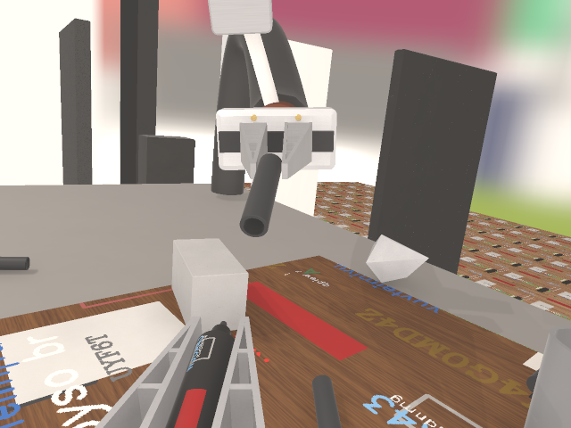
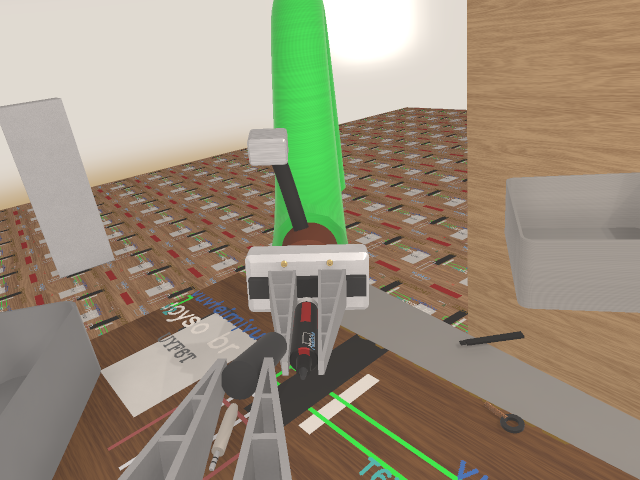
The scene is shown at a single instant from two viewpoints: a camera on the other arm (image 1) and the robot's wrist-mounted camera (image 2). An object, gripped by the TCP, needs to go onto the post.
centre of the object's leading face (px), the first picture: [253, 226]
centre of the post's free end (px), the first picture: [223, 323]
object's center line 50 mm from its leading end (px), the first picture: [269, 168]
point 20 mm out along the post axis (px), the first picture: [230, 299]
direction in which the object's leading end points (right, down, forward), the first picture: [-0.11, 0.60, -0.79]
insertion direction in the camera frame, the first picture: [-0.02, 0.31, -0.95]
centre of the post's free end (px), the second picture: [302, 377]
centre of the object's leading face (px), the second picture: [273, 346]
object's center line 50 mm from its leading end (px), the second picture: [243, 376]
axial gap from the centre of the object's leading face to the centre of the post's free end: 24.4 mm
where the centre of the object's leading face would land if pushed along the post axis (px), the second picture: [277, 320]
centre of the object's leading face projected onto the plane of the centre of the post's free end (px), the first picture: [248, 248]
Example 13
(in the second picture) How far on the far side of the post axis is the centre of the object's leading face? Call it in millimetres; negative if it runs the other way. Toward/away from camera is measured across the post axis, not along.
-31.9
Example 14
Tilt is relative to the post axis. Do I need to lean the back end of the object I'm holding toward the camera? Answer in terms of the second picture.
No.
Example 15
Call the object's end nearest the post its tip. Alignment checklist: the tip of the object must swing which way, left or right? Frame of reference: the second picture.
left
